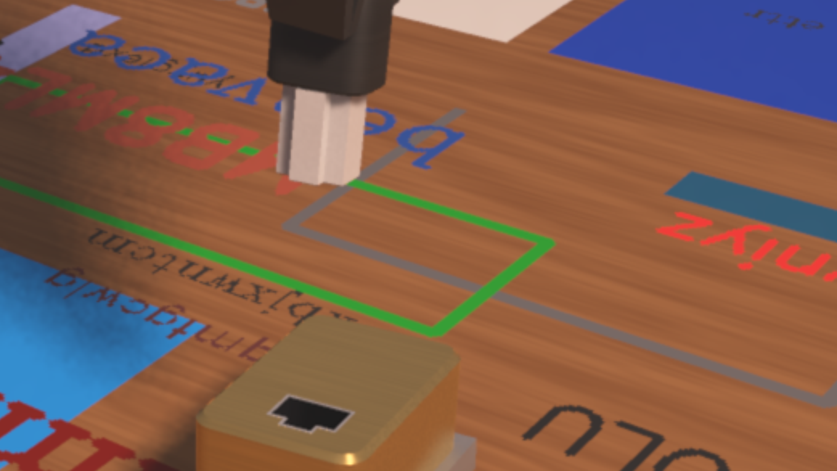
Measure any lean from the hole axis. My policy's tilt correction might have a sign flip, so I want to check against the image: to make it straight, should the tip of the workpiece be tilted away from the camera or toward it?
The tip should be tilted away from the camera.
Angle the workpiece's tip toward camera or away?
away
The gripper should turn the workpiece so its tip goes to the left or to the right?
So the tip goes to the right.
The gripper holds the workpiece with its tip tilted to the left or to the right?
The tip is tilted to the left.
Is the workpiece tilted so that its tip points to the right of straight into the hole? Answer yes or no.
no
